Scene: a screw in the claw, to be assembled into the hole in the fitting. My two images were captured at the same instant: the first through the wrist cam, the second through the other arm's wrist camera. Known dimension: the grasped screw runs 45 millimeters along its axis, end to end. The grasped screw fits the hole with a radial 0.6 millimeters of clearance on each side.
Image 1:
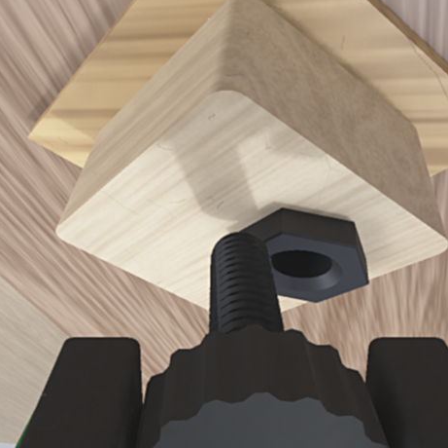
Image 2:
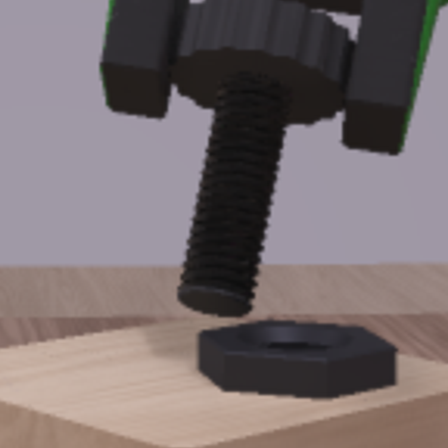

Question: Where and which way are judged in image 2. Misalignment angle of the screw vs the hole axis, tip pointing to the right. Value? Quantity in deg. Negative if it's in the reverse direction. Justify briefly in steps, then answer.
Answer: Tip at (213, 305)
30 mm back along its center line: (249, 124)
If it were straight, that would be at (218, 107)
The difference has a component of 30.2 px to the right
At about 6.59 px/mm, that's 30.2 / 6.59 = 4.6 mm
Its back end leans asin(4.6 / 30) = 9° that way, so its tip points to the left
=> -9

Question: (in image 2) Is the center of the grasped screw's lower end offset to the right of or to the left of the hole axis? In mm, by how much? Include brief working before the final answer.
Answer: Tip at (213, 305), hole at (295, 337)
Gap along the axis ≈ 2.8 mm
Pushed straight in, it lands at (213, 323)
Its miss has a component of 82.8 px to the left
Scale that way ≈ 6.73 px/mm
Offset = 82.8 / 6.73 = 12.3 mm
=> 12.3 mm left

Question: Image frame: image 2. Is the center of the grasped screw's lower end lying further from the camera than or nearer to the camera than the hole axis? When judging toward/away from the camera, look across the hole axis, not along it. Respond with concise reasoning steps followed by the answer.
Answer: Image 2: tip at (213, 305), hole at (295, 337)
Image 1: tip at (239, 256), hole at (300, 271)
Let g be the gap along the axis, d the offset away from image 2's camera, and s the offset to the right in image 2
s ≈ -12.3 mm
In image 2 it looks 4.6 mm out along the axis: 0.98 g + 0.2 d = 4.6
In image 1 it looks -2.1 mm out along the axis: 0.88 g - 0.47 d + 0.02 s = -2.1
Solving: g = 2.8 mm, d = 9.2 mm
=> further

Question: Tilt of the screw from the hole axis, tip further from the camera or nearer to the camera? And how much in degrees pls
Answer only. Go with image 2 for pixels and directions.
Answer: 28° nearer
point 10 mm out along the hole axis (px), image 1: (301, 319)
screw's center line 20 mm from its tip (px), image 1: (246, 329)
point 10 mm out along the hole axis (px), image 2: (298, 270)
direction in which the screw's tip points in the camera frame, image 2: [-0.21, 0.94, -0.28]
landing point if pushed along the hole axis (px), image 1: (241, 244)

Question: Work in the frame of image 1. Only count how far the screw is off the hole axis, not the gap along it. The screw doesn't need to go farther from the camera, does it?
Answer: Yes, it does.

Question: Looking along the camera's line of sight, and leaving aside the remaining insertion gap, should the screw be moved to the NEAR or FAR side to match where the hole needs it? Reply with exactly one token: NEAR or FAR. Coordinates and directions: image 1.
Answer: FAR
